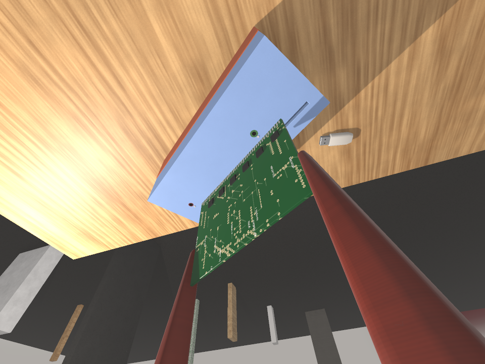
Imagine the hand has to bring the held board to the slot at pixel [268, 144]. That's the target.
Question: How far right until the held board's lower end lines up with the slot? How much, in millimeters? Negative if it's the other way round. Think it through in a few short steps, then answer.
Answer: Leading end at (236, 167), slot at (268, 144)
Gap along the axis ≈ 42.7 mm
Pushed straight in, it lands at (235, 139)
Its miss has a component of 31.7 px left
Scale that way ≈ 1.1 px/mm
Offset = 31.7 / 1.1 = 28.8 mm
=> 28.8
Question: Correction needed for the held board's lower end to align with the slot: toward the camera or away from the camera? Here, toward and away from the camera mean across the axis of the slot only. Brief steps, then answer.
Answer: Leading end at (236, 167), slot at (268, 144)
Gap along the axis ≈ 42.7 mm
Pushed straight in, it lands at (235, 139)
Its miss has a component of 10.2 px toward the camera
Scale that way ≈ 0.98 px/mm
Offset = 10.2 / 0.98 = 10.4 mm
=> away
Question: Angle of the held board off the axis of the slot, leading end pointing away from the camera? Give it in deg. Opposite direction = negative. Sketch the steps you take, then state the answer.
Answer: If it were straight, the held board would be seen about 35° from end-on
It's seen about 35° from end-on
Its rear end leans 35 - 35 = 0°
=> 0
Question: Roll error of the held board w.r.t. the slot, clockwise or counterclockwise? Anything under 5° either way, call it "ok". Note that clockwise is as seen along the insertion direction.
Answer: ok
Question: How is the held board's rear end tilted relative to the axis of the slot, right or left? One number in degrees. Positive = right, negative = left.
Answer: 0
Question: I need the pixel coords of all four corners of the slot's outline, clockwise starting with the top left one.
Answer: (305, 102), (308, 104), (238, 176), (236, 175)
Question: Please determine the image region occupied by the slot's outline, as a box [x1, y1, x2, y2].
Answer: [236, 102, 308, 176]
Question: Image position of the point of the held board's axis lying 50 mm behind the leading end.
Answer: (238, 218)
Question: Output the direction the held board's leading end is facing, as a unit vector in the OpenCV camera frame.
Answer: [-0.05, -0.63, 0.77]
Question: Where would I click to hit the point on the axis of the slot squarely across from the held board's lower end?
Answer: (276, 171)
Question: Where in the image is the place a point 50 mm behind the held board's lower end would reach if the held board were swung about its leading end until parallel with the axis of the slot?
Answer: (238, 218)
